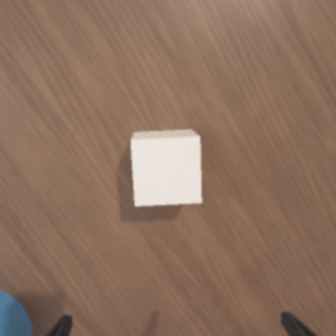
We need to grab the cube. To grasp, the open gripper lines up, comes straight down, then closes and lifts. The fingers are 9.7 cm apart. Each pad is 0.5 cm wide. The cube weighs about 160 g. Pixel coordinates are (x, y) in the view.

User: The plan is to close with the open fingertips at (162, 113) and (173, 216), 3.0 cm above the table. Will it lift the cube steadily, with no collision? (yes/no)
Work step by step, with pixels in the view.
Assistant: Way in: clear.
The fingers overlap it by 2.6 cm from their tips.
Width at the pads: 5.6 cm
Once gripped, the pads press on it head-on.
Weight: about 160 g
Center of mass: (165, 164), 0.2 cm horizontally from the middle of where it's gripped
The pads can hold that.
Answer: yes
